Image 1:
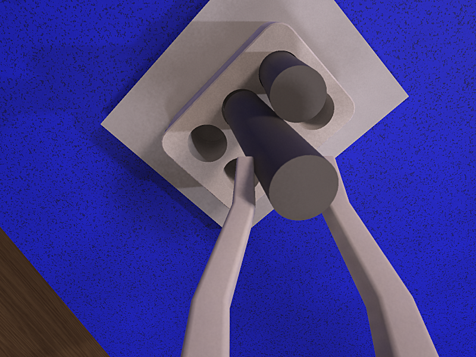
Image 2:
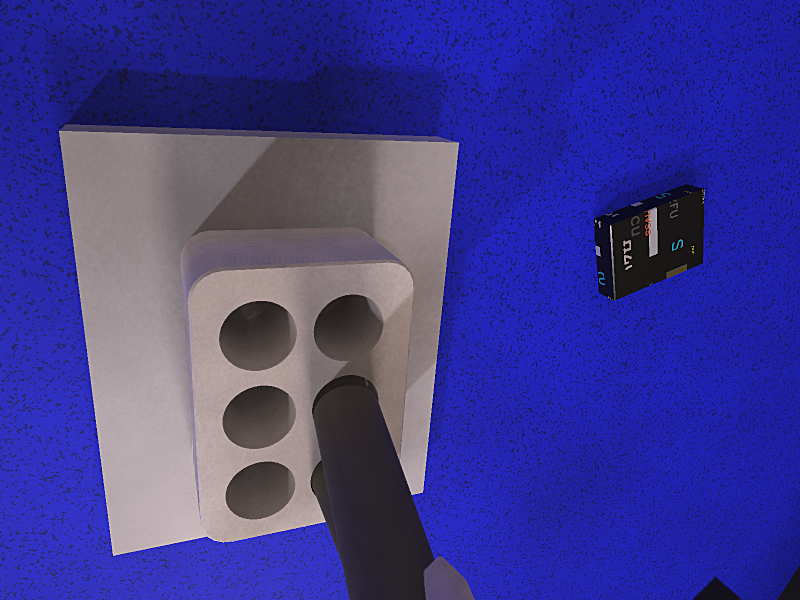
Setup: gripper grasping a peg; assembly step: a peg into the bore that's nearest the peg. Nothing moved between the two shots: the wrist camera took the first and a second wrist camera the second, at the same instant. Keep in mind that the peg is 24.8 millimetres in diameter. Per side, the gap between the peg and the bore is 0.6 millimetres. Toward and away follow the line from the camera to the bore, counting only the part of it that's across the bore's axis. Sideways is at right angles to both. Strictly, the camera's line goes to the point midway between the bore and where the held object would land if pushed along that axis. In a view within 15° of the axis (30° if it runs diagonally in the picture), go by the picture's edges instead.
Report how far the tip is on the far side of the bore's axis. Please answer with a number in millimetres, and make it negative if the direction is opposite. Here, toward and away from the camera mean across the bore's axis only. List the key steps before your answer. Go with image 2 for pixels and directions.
Image 2: tip at (346, 412), bore at (345, 405)
Image 1: tip at (244, 111), bore at (242, 109)
Let g be the gap along the axis, d the offset away from image 2's camera, and s the offset to the right in image 2
s ≈ -1.0 mm
In image 2 it looks 2.3 mm out along the axis: 0.58 g + 0.81 d = 2.3
In image 1 it looks 0.9 mm out along the axis: 0.23 g - 0.89 d - 0.4 s = 0.9
Solving: g = 3.5 mm, d = 0.3 mm
=> 0.3

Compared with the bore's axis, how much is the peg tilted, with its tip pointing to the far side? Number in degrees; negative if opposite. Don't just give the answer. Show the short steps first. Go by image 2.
Tip at (346, 412)
50 mm back along its center line: (375, 515)
If it were straight, that would be at (394, 498)
The difference has a component of 5.8 px to the far side
At about 2.43 px/mm, that's 5.8 / 2.43 = 2.4 mm
Its tail end leans asin(2.4 / 50) = 3° that way, so its tip points to the near side
=> -3

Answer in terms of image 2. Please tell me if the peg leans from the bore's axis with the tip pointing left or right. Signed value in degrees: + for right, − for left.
9

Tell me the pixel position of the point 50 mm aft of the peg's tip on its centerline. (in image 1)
(262, 135)

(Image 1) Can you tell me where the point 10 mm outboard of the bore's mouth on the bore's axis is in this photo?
(242, 113)

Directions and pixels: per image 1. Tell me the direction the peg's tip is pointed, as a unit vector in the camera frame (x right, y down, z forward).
[-0.17, -0.41, 0.90]

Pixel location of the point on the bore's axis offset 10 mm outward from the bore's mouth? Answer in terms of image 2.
(353, 419)

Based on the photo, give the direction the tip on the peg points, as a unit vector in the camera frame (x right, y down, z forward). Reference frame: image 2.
[-0.25, -0.46, 0.85]

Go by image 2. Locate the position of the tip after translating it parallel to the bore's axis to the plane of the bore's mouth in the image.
(343, 407)

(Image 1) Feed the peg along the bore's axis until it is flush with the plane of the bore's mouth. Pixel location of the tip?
(243, 109)

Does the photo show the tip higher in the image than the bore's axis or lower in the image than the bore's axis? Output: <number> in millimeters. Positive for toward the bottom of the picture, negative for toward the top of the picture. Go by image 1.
0.0
